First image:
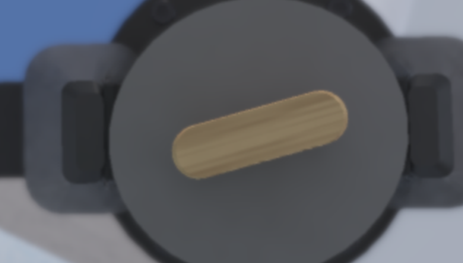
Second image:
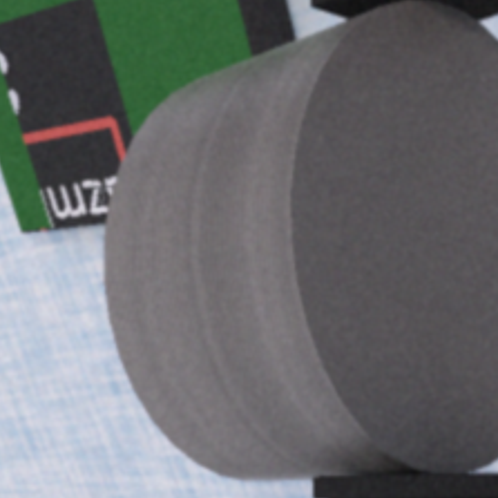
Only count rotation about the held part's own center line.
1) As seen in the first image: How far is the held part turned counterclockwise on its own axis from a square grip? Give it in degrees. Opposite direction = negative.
14.6

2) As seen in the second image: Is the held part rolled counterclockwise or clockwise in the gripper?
Clockwise

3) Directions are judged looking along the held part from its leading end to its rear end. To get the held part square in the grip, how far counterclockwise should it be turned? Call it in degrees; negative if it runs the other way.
-14.6
